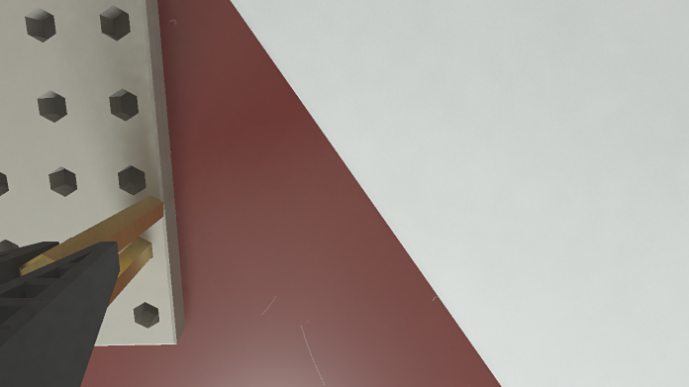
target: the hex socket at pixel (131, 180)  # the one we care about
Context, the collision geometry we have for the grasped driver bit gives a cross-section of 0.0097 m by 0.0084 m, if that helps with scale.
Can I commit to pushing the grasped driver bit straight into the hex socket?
No. Swing the grasped driver bit's back end 2° left and 4° down in the image, pivoting on its tip. Move the grasped driver bit 6.0 mm left and 9.8 mm up in the image. Then guide it straight in.
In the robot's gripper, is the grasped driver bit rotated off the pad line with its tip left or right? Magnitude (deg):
2° left
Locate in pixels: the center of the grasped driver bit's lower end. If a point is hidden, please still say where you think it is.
(151, 209)
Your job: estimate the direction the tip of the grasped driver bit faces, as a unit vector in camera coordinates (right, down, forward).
[-0.04, -0.20, 0.98]
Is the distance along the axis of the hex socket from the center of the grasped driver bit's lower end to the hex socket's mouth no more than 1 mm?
Yes
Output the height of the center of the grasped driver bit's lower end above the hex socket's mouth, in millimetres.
0.4
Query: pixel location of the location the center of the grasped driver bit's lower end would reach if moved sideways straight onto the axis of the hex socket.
(131, 180)
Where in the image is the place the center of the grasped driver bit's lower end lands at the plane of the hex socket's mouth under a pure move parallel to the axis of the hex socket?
(151, 208)
